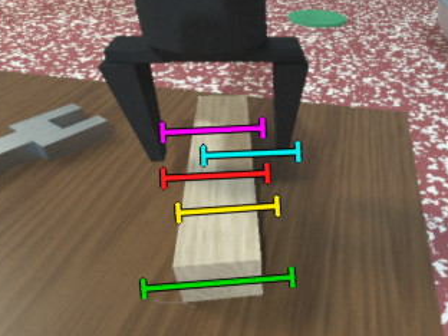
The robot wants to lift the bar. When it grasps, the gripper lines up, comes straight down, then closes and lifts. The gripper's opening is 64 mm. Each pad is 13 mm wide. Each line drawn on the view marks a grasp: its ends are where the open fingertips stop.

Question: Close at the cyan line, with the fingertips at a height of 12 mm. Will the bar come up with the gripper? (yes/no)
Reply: no
